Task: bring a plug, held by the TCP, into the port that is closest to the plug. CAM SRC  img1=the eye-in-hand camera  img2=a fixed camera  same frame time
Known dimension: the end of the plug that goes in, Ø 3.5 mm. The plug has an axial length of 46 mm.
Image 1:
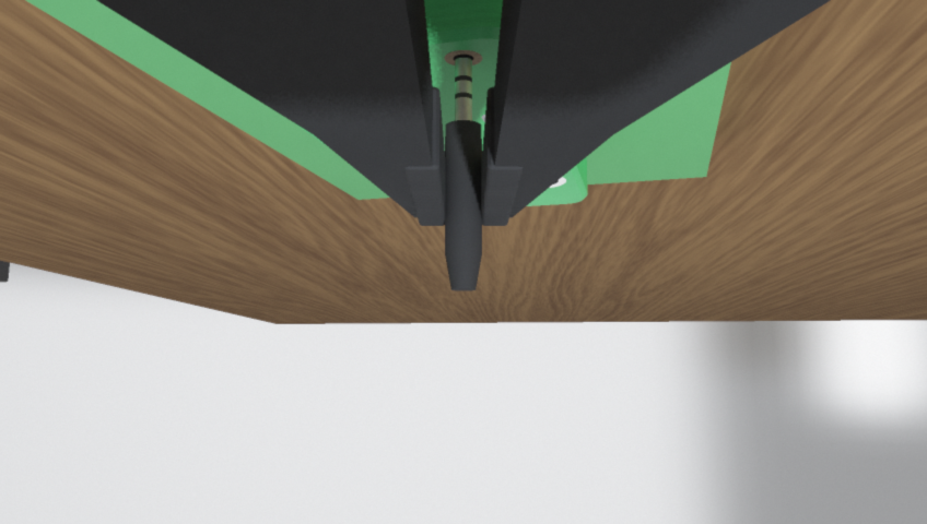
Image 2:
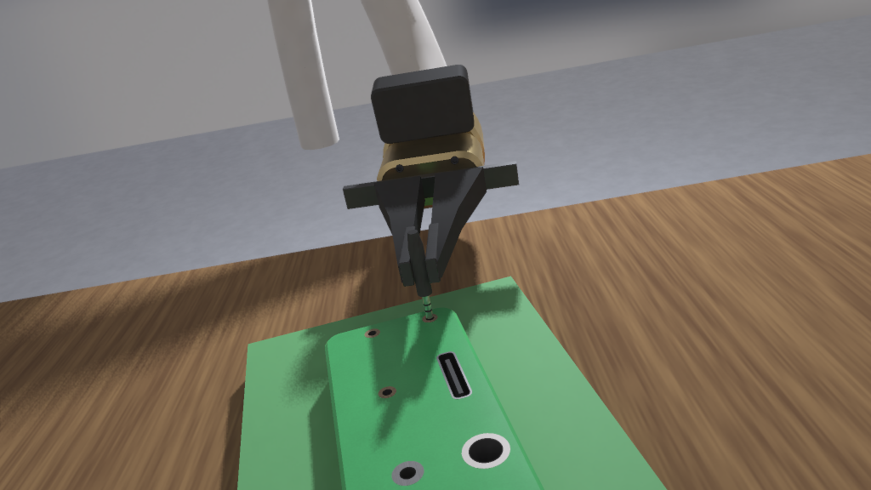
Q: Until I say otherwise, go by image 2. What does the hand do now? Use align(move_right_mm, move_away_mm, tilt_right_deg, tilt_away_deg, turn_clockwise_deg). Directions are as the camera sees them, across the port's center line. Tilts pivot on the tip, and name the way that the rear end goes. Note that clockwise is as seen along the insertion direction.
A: align(0.0, -0.1, 0, 0, 0)
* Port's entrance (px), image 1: (463, 58)
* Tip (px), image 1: (463, 58)
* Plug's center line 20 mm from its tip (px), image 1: (463, 155)
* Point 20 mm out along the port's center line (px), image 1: (463, 154)
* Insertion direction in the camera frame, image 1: [0.00, -0.99, 0.16]
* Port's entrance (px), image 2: (429, 318)
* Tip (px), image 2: (429, 317)
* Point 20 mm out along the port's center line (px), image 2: (422, 282)
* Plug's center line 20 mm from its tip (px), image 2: (422, 282)
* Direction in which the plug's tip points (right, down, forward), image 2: [0.17, 0.89, 0.43]
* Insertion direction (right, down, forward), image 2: [0.17, 0.89, 0.43]
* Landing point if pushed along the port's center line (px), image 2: (429, 318)
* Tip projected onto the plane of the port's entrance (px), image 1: (463, 58)
